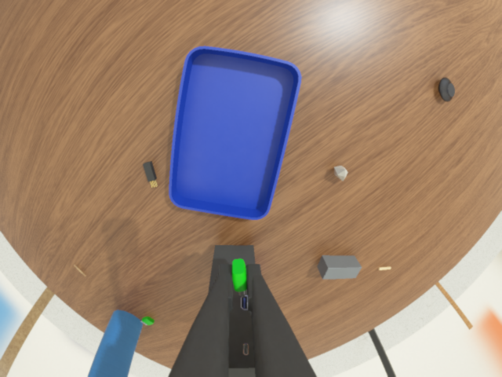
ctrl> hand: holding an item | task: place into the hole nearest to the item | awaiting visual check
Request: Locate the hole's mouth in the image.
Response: [244, 302]
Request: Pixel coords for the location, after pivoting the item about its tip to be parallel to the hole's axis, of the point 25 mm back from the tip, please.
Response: [241, 268]
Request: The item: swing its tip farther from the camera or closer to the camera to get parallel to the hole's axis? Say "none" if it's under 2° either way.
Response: none
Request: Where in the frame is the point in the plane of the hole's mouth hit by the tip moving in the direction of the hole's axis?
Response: [241, 302]
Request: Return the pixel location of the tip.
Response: [241, 290]
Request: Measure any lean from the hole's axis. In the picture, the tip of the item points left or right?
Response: right
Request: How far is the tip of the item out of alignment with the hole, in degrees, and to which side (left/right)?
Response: 5 degrees, right
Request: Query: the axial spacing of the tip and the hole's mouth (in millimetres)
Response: 16.4 mm
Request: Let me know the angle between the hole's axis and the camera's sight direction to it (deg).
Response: 37°
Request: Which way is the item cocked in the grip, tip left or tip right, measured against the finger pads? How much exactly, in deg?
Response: Right, 5°
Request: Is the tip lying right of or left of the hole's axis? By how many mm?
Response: Left, 2.1 mm
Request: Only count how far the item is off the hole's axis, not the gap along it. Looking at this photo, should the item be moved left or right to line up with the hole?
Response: It should be moved right.
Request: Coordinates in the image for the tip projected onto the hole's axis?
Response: [244, 290]
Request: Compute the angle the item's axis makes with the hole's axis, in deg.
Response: 5°
